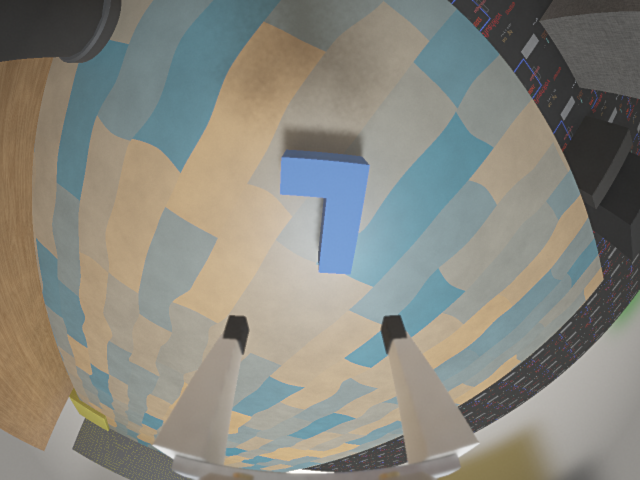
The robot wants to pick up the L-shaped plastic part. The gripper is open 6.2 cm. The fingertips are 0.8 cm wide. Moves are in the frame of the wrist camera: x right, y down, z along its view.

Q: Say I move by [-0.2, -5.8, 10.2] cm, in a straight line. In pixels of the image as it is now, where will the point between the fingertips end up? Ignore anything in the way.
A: [314, 216]

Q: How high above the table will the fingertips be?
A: 2.0 cm

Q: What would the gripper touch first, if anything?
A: The L-shaped plastic part
